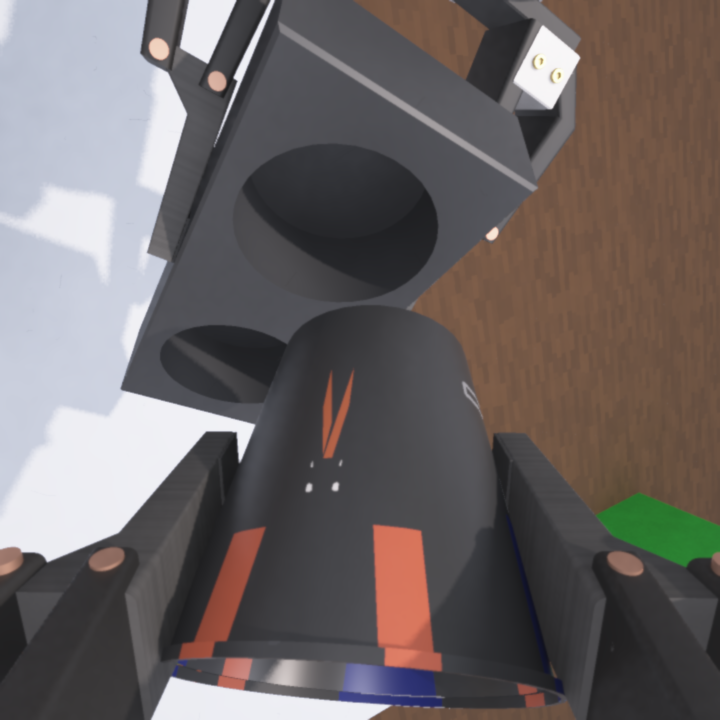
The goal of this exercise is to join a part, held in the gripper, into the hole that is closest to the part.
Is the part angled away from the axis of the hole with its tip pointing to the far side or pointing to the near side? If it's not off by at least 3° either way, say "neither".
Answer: far side
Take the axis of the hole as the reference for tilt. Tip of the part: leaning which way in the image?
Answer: Right
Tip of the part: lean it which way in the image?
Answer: Left
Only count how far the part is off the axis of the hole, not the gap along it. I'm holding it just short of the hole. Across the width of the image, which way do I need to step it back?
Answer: To the left.
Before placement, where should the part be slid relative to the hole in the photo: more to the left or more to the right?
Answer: It should be slid more to the left.
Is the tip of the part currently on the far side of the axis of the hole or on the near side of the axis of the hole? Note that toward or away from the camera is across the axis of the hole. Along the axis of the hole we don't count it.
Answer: far side
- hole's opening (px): [336, 236]
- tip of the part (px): [374, 367]
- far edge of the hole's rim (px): [337, 302]
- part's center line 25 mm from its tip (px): [370, 447]
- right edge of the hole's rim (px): [437, 238]
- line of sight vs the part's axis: 53°
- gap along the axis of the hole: 31.0 mm
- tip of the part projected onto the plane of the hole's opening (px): [374, 284]
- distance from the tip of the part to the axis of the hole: 22.9 mm
